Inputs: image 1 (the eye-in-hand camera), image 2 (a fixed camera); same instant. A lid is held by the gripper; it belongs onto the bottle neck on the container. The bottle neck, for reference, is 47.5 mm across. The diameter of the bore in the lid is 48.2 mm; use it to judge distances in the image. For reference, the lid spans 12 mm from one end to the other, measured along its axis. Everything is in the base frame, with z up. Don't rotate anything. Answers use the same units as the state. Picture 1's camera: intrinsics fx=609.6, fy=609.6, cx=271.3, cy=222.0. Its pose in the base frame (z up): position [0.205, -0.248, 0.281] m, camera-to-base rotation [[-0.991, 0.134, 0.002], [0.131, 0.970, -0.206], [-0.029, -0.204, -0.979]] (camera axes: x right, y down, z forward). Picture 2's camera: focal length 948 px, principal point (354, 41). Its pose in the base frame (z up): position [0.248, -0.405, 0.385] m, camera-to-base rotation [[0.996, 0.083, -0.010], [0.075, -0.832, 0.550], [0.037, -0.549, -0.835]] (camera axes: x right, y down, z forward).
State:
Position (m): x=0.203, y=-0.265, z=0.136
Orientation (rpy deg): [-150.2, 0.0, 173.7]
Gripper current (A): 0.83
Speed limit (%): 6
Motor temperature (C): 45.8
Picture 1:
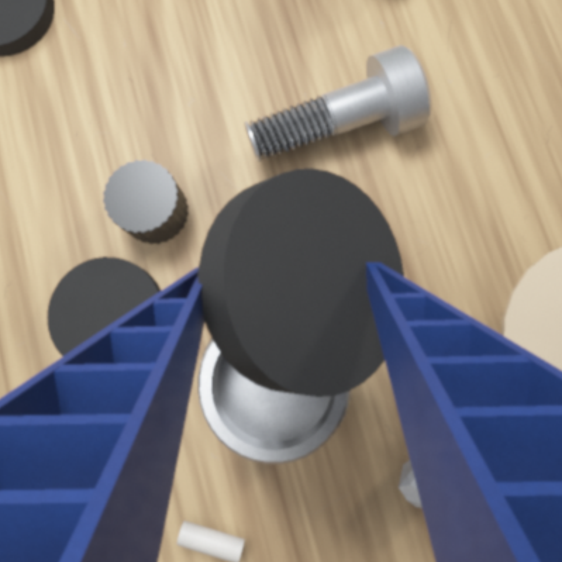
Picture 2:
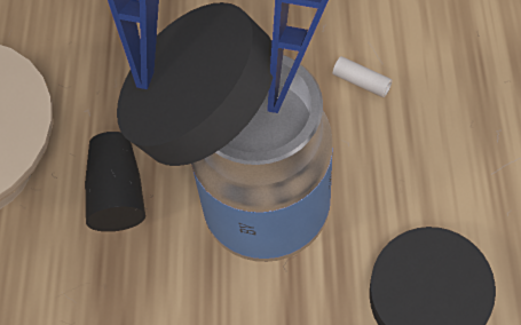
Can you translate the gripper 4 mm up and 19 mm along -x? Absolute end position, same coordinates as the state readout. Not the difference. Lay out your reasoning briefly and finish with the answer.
Now at x=0.203, y=-0.265, z=0.136
Move by x=-0.019, y=0.000, z=0.004
x: 0.203 - 0.019 = 0.184
y: -0.265 + 0.000 = -0.265
z: 0.136 + 0.004 = 0.140
=> x=0.184, y=-0.265, z=0.140
